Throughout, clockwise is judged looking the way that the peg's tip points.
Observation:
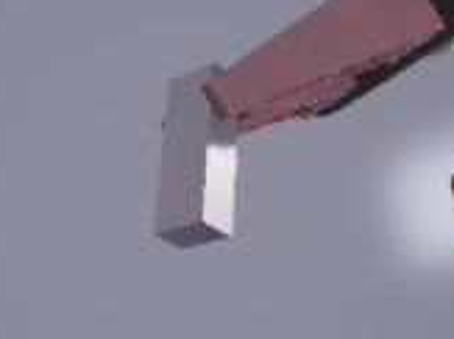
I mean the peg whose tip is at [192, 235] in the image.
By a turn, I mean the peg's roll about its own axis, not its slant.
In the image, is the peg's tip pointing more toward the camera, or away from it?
Toward
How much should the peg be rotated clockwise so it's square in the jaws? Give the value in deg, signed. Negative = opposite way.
19
